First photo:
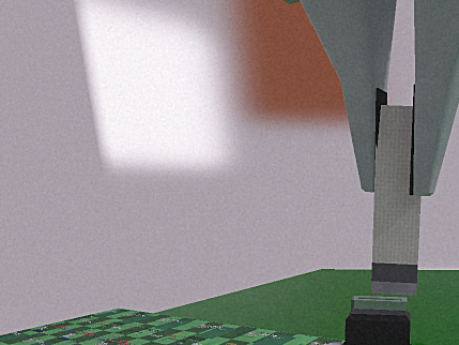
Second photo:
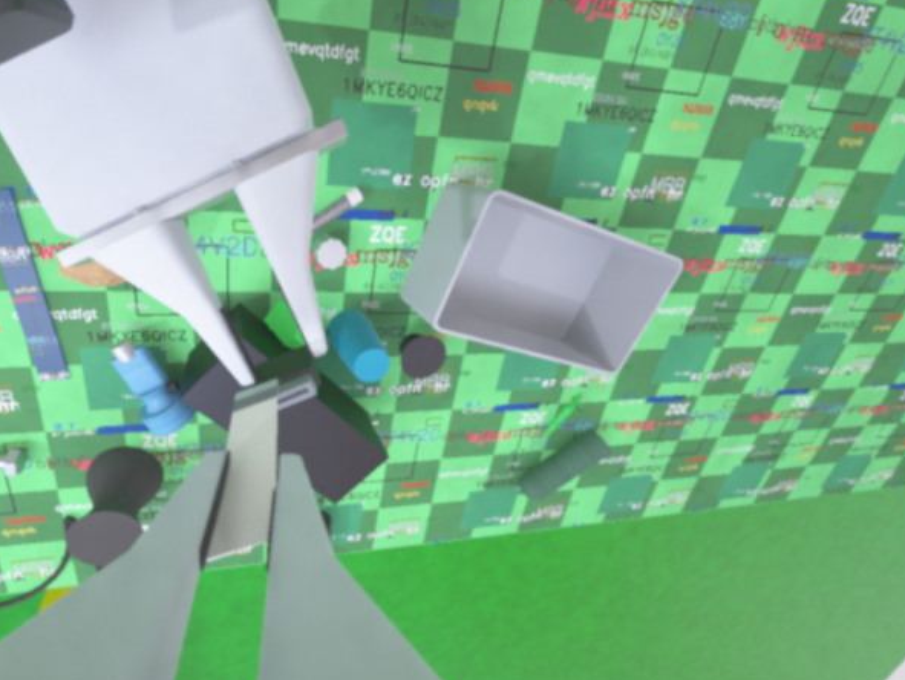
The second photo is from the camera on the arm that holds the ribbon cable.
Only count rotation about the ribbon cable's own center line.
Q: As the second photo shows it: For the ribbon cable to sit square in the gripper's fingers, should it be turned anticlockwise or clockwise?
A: Clockwise

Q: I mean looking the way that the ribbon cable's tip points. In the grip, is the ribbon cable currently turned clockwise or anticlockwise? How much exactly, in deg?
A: Anticlockwise, 25°

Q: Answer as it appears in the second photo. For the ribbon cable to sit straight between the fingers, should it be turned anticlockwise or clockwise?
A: Clockwise

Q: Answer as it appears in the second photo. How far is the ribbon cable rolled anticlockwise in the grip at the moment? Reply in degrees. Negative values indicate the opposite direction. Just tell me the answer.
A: 25
